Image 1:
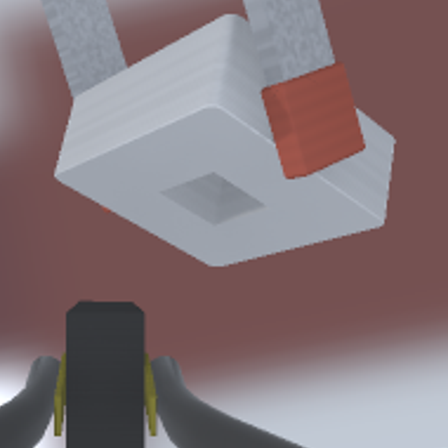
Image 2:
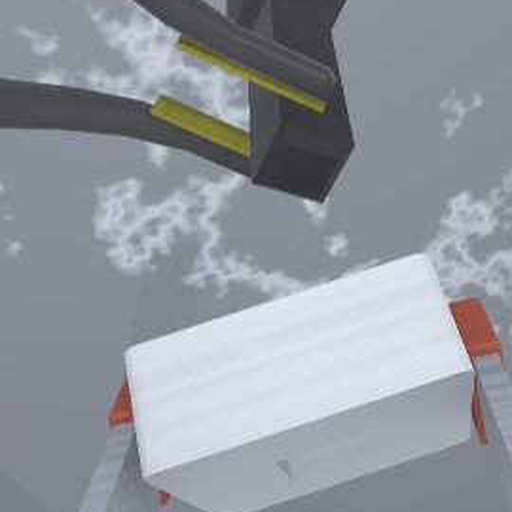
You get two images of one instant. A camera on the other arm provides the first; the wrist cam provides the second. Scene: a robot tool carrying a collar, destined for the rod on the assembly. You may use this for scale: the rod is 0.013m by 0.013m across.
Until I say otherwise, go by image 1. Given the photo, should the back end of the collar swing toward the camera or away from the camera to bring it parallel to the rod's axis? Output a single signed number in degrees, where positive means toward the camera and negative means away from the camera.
19
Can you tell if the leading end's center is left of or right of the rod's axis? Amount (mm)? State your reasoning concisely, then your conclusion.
Leading end at [214, 200], rod at [105, 302]
Gap along the axis ≈ 18.7 mm
Pushed straight on, it lands at [214, 303]
Its miss has a component of 108.5 px right
Scale that way ≈ 5.67 px/mm
Offset = 108.5 / 5.67 = 19.1 mm
Answer: right, 19.1 mm
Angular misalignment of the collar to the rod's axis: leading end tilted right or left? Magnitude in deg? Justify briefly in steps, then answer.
Leading end at [214, 200]
10 mm back along its center line: [223, 152]
If it were straight, that would be at [213, 145]
The difference has a component of 10.6 px right
At about 5.49 px/mm, that's 10.6 / 5.49 = 1.9 mm
Its back end leans asin(1.9 / 10) = 11° that way, so its leading end points left
Answer: left, 11 degrees
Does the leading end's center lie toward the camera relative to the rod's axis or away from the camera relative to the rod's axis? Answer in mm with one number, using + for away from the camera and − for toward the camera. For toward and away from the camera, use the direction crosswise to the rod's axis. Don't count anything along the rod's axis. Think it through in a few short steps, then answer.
Image 1: leading end at [214, 200], rod at [105, 302]
Image 2: leading end at [300, 348], rod at [303, 172]
Let g be the gap along the axis, d the offset away from image 1's camera, and s the offset to the right in image 1
s ≈ 19.1 mm
In image 1 it looks 18.5 mm out along the axis: 1.0 g - 0.03 d = 18.5
In image 2 it looks -3.6 mm across the axis (right is positive): 0.85 d - 0.53 s = -3.6
Solving: g = 18.7 mm, d = 7.7 mm
Answer: 7.7
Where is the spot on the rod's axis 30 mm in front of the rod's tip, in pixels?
[105, 129]
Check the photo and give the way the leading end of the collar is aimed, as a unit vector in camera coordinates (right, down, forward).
[-0.21, 0.92, -0.34]
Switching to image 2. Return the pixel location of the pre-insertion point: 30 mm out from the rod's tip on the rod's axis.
[319, 313]
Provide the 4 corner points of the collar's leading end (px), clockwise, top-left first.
[119, 349], [427, 248], [435, 346], [206, 422]
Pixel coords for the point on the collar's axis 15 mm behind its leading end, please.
[327, 442]
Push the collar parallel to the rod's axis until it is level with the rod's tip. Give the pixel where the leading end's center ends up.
[293, 264]
